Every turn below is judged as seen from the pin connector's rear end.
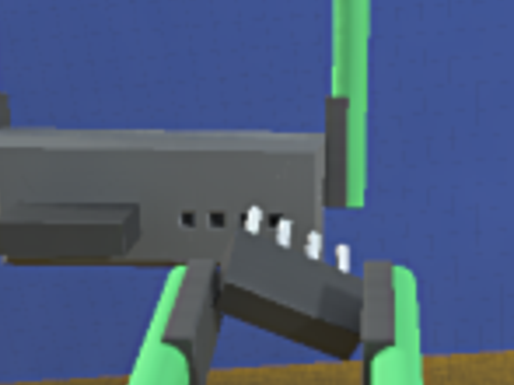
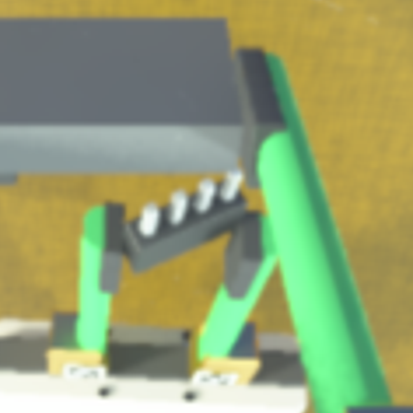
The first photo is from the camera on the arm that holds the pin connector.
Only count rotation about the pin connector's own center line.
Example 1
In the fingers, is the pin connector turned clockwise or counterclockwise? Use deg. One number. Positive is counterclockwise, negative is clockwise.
-27
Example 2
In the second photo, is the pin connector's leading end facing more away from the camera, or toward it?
Toward
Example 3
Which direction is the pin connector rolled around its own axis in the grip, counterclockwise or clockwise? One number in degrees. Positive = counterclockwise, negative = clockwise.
-27
